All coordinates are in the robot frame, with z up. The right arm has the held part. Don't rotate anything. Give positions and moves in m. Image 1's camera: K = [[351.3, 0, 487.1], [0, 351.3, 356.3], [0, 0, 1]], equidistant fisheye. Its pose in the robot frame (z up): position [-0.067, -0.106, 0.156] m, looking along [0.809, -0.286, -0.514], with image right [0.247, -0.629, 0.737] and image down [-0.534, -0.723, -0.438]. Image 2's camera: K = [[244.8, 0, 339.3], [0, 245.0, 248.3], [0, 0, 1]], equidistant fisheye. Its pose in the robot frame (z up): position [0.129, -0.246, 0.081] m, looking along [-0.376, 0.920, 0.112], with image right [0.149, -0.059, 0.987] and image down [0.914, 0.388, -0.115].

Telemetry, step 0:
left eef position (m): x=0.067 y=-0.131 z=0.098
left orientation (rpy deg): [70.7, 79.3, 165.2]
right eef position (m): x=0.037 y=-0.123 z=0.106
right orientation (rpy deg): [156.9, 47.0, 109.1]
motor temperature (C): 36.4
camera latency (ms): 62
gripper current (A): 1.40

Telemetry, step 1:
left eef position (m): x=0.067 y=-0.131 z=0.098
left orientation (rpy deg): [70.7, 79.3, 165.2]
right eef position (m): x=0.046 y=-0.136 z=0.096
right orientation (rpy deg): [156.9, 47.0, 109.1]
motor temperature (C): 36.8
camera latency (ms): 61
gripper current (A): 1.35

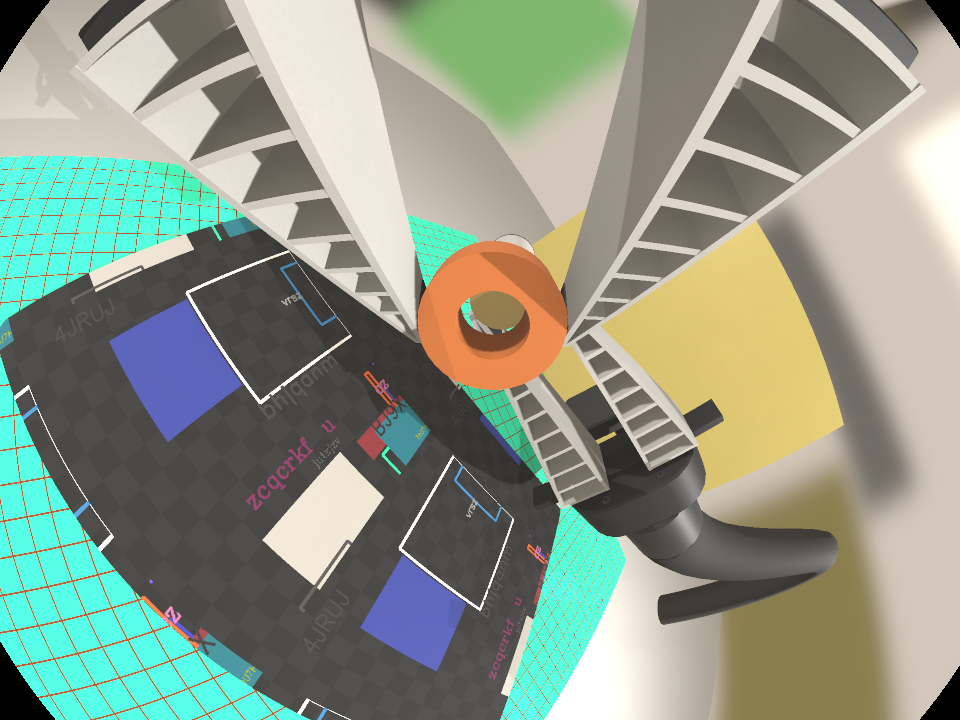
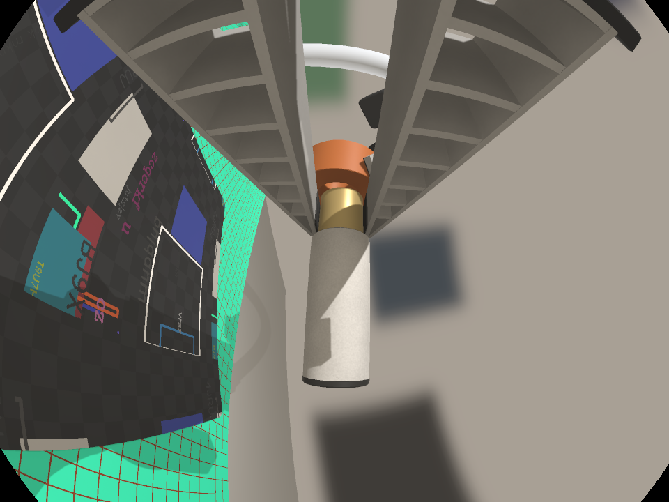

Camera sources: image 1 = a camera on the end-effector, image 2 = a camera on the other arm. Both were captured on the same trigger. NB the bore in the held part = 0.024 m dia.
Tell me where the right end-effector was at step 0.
x=0.037 y=-0.123 z=0.106
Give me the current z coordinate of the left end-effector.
0.098
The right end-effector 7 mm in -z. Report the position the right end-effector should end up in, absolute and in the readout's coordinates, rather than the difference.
x=0.046 y=-0.136 z=0.089
